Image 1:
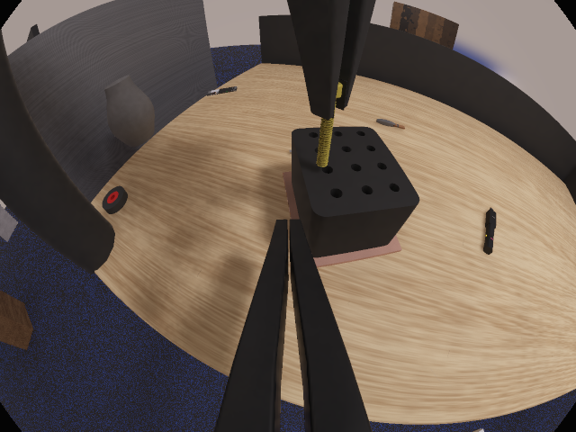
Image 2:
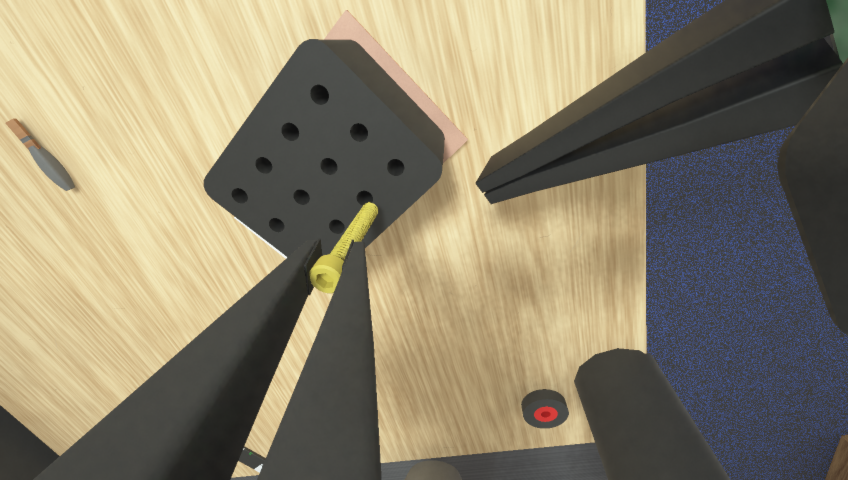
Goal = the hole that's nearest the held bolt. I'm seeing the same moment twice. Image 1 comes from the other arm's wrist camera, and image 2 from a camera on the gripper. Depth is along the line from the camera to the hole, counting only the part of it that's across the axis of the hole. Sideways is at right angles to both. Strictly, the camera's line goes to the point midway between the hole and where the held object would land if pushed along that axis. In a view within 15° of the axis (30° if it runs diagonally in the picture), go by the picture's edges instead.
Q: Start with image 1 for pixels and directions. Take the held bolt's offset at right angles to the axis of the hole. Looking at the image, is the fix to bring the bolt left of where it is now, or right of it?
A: The fix is to bring it right.

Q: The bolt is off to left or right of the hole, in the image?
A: Left

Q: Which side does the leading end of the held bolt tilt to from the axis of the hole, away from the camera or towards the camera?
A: towards

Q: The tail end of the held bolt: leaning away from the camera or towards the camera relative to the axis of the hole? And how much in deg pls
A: away, 5.7°

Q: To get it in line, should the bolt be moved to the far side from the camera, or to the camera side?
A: To the far side from the camera, 2.3 mm.

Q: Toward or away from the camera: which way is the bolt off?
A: Toward the camera
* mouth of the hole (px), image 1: (327, 169)
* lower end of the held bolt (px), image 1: (321, 164)
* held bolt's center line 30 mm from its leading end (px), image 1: (326, 124)
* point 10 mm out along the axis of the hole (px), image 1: (329, 158)
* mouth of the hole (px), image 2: (364, 198)
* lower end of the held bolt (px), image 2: (370, 209)
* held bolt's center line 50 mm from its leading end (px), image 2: (332, 268)
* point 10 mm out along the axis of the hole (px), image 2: (360, 206)
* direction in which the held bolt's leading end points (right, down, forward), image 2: [0.16, -0.51, 0.85]
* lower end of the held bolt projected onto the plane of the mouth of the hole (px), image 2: (373, 204)
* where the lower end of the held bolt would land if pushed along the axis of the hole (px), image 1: (321, 170)
